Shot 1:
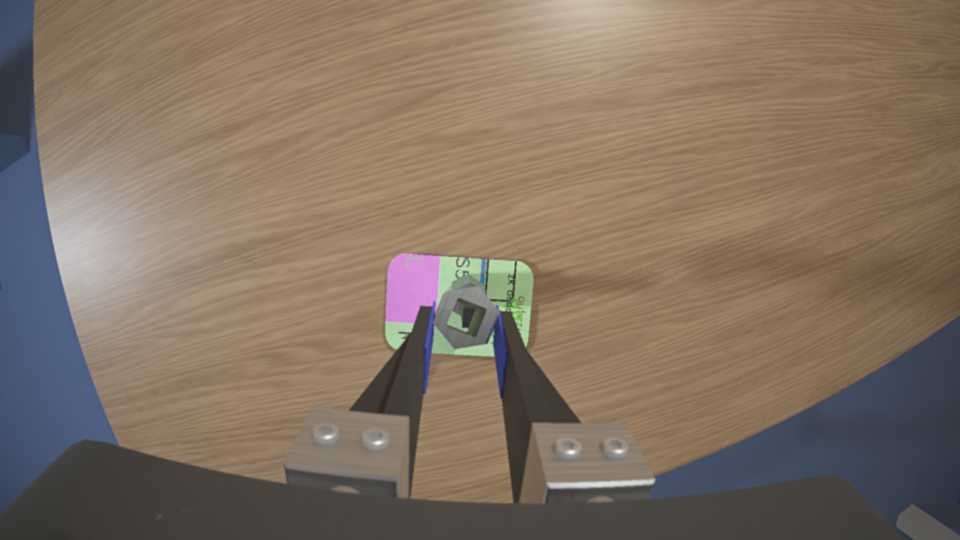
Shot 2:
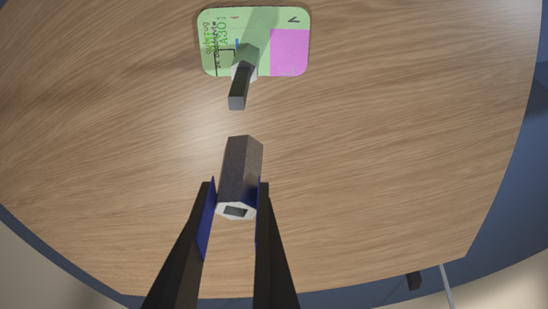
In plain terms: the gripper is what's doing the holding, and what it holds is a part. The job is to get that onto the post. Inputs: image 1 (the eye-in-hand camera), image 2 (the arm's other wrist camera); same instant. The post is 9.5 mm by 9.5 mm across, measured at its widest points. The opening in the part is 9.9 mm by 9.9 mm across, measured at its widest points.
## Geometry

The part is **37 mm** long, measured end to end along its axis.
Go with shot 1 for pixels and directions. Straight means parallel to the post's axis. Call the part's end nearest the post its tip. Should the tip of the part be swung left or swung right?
It should be swung right.
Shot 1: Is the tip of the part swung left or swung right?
It's swung left.
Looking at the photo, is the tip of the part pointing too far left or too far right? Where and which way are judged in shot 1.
It's pointing too far left.
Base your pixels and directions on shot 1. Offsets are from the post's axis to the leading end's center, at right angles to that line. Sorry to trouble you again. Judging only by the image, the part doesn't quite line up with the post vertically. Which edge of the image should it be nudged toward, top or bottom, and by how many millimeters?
Bottom, 7.8 mm
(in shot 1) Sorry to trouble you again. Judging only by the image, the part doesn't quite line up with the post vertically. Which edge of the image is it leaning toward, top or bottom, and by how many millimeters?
Top, 7.8 mm
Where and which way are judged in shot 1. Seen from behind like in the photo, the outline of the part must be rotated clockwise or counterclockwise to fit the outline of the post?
counterclockwise
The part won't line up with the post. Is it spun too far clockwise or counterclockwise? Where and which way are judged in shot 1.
It's spun 18° too far clockwise.
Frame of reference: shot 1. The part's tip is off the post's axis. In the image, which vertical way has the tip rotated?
Down
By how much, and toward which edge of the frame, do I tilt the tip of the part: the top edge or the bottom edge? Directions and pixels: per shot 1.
11° toward the top edge
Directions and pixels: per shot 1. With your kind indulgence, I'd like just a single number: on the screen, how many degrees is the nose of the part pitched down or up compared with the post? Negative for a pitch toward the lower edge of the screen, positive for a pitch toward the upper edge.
-11°
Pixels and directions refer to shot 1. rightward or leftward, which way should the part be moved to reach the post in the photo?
rightward
